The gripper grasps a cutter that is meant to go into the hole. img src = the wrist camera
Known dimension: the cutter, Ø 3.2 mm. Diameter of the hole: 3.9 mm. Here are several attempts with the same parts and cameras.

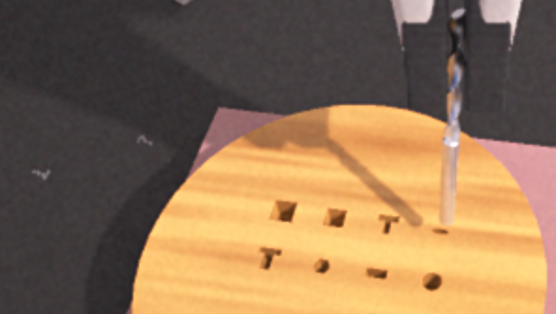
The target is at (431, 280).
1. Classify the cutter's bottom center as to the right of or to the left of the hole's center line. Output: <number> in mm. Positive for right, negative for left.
3.0
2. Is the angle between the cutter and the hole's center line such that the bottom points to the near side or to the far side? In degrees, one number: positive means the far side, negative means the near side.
-10
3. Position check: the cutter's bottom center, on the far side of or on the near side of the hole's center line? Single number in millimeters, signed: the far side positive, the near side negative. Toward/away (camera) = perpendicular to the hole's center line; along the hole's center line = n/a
9.1
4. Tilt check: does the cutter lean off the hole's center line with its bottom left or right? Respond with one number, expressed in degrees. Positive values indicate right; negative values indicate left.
-2

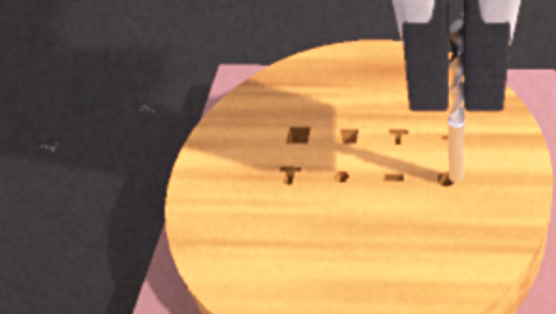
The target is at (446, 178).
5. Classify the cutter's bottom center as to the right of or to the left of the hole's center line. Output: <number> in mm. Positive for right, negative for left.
2.2
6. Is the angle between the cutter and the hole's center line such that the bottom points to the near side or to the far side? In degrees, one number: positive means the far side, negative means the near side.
8
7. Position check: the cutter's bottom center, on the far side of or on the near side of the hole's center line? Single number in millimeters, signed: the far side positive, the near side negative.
-1.5
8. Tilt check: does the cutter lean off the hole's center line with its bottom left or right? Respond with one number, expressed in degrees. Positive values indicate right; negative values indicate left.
0

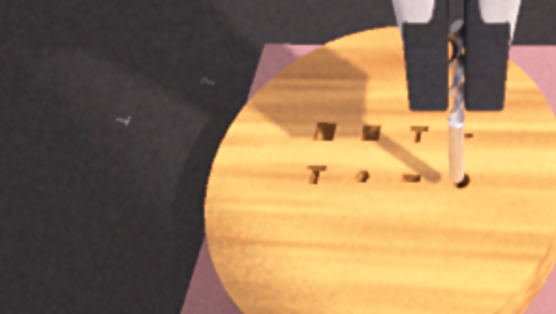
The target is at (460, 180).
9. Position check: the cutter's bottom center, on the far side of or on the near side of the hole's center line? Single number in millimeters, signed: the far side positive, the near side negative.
-2.7
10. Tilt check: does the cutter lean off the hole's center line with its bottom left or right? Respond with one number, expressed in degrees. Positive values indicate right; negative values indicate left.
-8

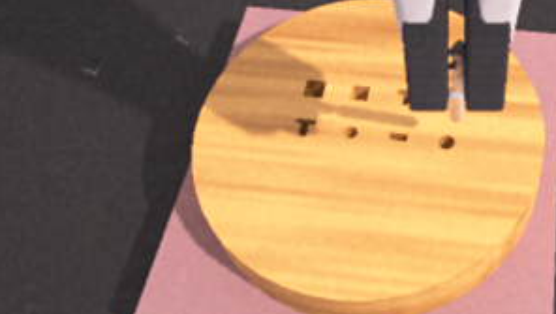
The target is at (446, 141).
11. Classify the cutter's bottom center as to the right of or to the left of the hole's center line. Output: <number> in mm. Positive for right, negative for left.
2.5
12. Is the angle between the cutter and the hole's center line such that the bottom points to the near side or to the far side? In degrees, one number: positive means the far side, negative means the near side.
21
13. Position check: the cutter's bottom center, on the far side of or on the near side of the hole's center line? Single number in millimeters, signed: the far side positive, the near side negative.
-1.5
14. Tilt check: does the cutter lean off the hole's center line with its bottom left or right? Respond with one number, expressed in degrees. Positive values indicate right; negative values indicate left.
0

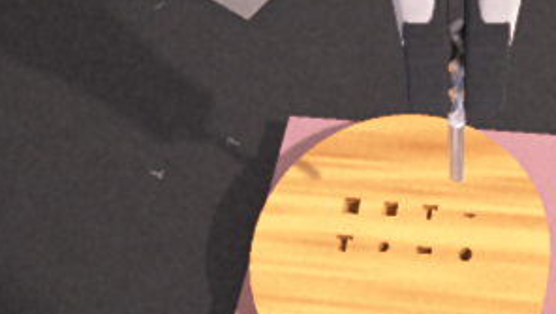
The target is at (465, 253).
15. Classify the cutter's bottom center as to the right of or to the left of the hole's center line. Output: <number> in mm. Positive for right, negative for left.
0.2
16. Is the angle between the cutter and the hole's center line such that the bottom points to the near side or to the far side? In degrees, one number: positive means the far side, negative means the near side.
-1
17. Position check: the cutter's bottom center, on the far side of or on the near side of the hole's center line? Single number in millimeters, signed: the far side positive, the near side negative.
-3.9
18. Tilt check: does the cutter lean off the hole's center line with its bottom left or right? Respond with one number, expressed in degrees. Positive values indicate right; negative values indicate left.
-3

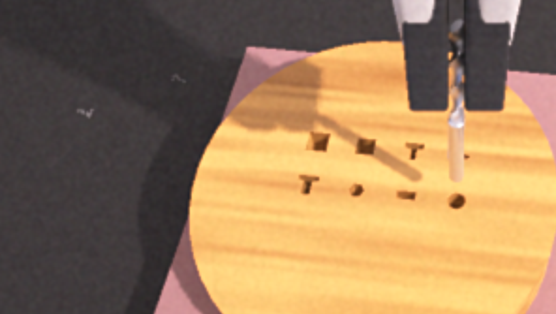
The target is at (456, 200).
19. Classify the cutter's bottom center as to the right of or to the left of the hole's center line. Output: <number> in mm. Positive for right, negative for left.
0.0
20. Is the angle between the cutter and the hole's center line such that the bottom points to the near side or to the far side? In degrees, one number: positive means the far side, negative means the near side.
0
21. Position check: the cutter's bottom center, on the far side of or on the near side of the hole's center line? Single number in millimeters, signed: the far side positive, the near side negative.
0.0
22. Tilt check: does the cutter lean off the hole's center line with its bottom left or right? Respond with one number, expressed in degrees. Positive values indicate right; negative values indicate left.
0

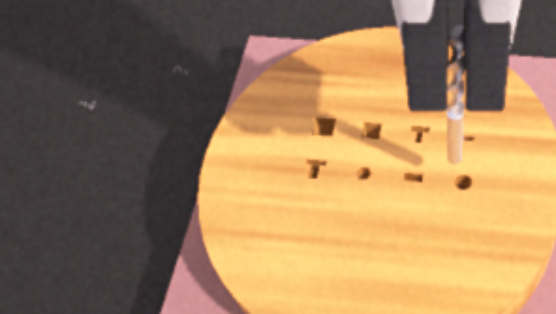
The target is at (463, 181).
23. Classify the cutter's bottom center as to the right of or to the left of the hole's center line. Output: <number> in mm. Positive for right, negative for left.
-1.9
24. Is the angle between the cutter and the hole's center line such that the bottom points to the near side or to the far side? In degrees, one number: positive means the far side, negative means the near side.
6
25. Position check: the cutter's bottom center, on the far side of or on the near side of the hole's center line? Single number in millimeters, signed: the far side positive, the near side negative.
0.1
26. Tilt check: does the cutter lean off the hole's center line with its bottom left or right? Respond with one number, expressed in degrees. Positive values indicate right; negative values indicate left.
0

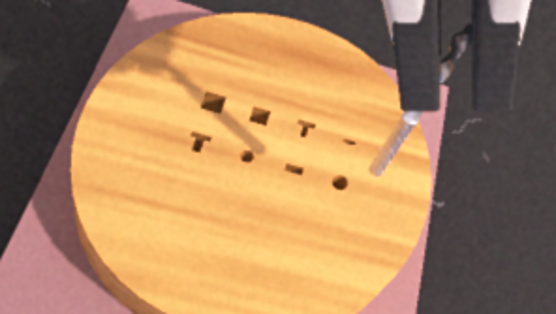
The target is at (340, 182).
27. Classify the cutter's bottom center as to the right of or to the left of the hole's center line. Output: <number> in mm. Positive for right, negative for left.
1.7
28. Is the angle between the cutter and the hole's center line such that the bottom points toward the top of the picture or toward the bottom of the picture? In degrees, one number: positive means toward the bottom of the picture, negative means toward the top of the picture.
2
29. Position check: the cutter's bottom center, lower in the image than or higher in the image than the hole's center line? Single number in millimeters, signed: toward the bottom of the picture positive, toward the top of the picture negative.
9.1
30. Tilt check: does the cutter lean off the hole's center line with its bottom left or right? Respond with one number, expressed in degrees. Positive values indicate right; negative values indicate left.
-1
